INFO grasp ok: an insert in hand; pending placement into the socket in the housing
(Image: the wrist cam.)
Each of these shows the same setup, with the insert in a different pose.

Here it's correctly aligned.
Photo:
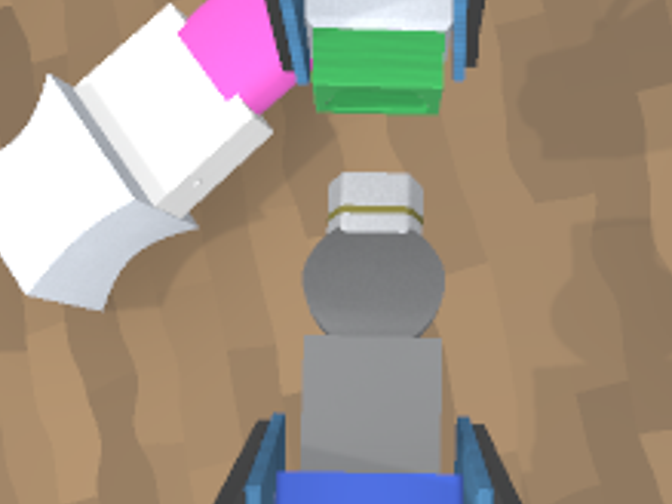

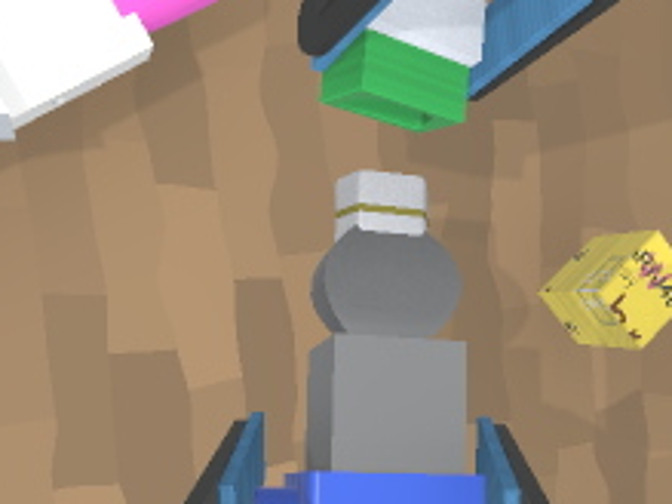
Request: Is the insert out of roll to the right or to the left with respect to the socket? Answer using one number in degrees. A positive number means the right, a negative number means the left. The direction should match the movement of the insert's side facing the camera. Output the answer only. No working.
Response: -21.6
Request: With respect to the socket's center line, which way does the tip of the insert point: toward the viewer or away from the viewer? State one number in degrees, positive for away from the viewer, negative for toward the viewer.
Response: +6.0
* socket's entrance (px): [392, 113]

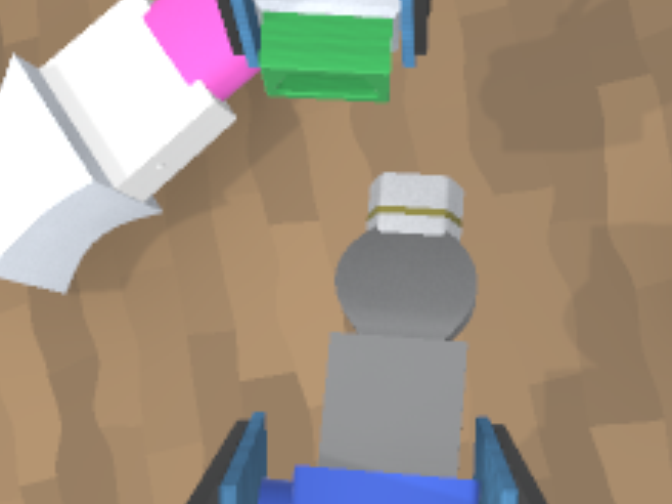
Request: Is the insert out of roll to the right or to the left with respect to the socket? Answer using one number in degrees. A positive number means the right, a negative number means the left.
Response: -5.3
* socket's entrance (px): [326, 86]

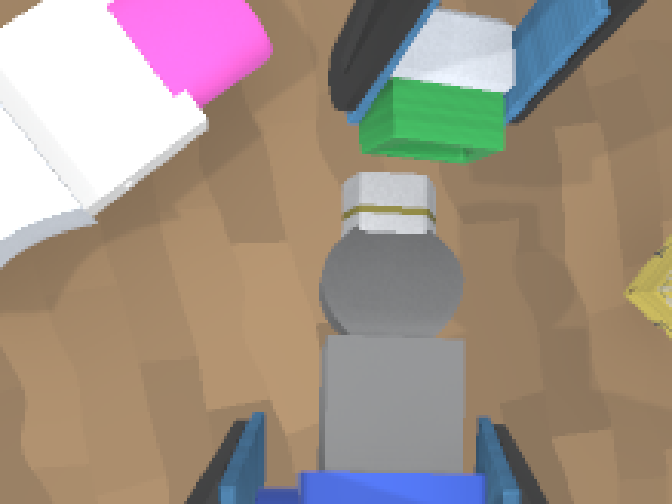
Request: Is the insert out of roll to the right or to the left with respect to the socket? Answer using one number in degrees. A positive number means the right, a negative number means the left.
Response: -21.1
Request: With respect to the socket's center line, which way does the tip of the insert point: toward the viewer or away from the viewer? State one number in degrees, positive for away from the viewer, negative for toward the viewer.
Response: +6.5
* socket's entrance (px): [432, 151]

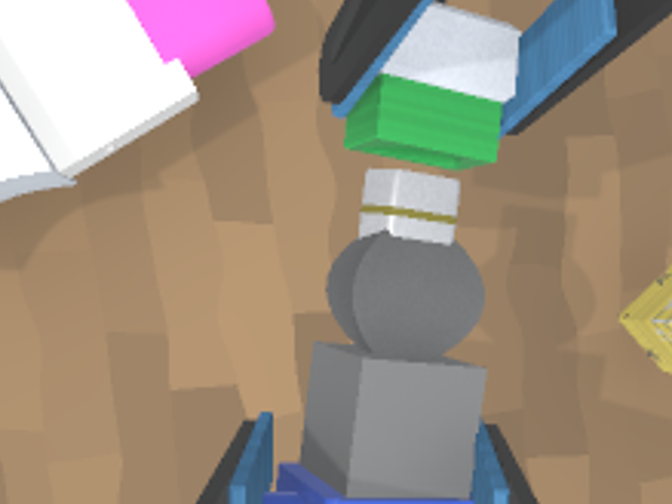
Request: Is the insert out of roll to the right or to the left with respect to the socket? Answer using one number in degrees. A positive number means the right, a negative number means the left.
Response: -1.6
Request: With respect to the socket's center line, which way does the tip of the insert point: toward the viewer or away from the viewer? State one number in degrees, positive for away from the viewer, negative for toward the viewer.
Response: -4.6
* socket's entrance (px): [419, 155]
